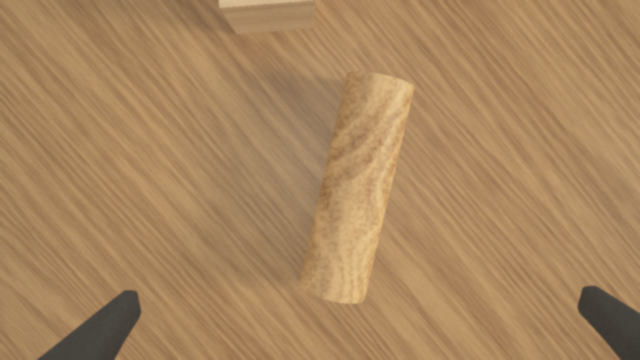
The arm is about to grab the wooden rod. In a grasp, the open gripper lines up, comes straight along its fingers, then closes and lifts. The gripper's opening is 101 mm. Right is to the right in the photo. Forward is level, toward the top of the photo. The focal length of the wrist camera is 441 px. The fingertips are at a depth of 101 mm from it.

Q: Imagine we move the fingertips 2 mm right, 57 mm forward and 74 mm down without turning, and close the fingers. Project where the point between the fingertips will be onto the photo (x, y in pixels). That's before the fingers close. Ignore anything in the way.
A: (348, 93)

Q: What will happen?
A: It slips out as the fingers close.

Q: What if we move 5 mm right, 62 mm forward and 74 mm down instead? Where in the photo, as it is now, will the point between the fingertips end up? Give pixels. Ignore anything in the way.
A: (355, 80)

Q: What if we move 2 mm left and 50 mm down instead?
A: (339, 252)

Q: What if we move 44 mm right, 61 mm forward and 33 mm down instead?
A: (499, 60)

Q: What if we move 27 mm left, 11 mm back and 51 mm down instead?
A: (266, 281)

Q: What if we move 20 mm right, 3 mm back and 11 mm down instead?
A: (435, 298)

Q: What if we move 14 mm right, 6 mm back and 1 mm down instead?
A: (418, 322)

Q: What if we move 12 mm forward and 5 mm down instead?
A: (358, 242)
